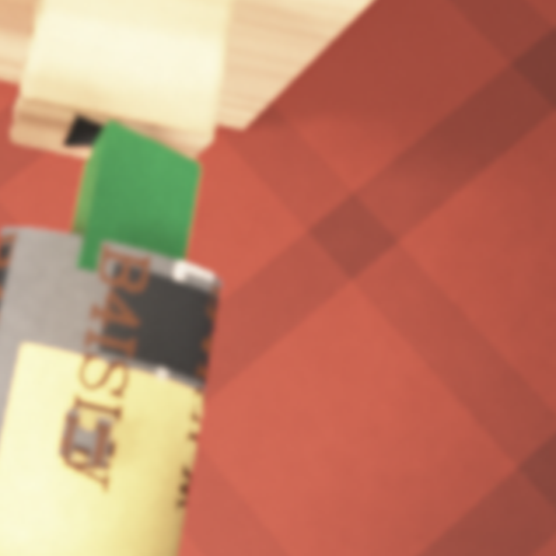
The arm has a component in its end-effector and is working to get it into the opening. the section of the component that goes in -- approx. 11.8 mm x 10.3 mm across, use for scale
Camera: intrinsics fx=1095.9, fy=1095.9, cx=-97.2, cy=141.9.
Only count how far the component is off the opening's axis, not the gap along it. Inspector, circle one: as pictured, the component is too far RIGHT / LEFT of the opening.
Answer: Right
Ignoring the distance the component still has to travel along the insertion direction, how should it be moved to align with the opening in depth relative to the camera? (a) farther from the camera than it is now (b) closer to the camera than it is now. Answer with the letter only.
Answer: a
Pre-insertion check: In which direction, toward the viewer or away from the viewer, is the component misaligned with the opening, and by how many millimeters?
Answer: Toward the viewer, 5.2 mm
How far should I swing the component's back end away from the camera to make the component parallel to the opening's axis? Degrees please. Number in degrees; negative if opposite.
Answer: 3.3
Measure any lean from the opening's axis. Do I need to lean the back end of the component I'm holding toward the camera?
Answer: No.
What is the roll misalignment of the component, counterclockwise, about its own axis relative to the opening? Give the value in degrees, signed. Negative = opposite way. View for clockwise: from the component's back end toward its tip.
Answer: -1.4
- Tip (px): (132, 145)
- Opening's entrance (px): (104, 138)
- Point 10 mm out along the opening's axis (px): (86, 234)
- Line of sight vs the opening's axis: 73.1 deg
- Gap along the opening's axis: 1.8 mm
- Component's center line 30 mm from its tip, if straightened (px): (75, 464)
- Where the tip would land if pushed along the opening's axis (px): (135, 128)
